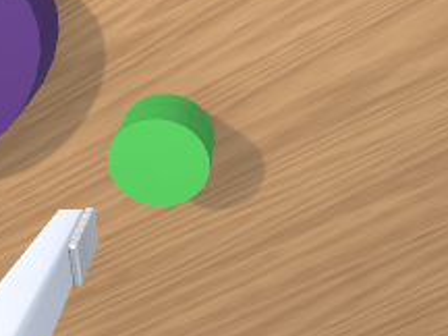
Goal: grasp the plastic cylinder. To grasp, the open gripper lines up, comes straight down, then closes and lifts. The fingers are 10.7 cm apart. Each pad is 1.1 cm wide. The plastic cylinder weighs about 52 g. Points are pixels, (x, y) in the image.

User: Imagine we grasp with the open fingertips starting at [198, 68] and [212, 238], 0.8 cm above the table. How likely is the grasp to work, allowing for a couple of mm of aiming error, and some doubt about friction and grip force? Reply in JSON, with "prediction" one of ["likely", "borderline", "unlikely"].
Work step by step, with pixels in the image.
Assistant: Way in: clear.
The fingers overlap it by 2.0 cm from their tips.
They only catch its edge, so the first finger pushes it aside.
Answer: {"prediction": "unlikely"}
